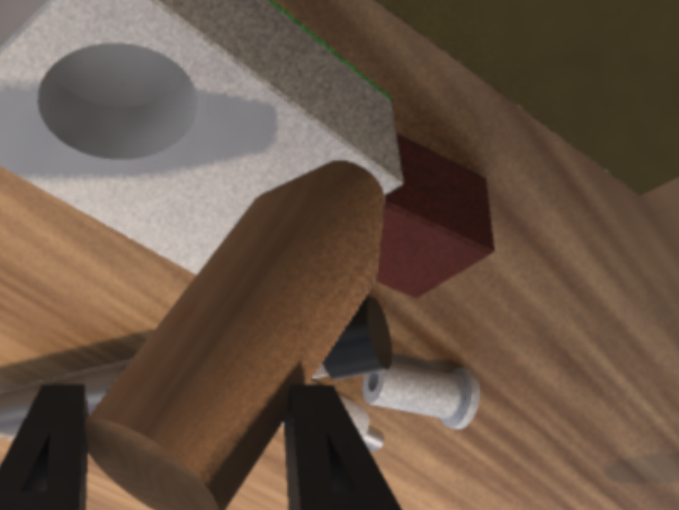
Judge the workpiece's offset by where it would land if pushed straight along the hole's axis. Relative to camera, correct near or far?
Near

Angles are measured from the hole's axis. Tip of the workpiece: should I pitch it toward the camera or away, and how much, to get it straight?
Toward, 3°

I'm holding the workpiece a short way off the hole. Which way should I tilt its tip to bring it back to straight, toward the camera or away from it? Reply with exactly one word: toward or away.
toward

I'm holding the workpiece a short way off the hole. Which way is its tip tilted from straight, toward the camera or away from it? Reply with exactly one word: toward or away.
away

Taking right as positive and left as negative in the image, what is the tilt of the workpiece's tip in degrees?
33°

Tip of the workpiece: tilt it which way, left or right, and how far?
33° to the left

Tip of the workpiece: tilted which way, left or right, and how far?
33° to the right

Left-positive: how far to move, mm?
29.4 mm

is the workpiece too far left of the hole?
no

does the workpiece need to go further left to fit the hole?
yes
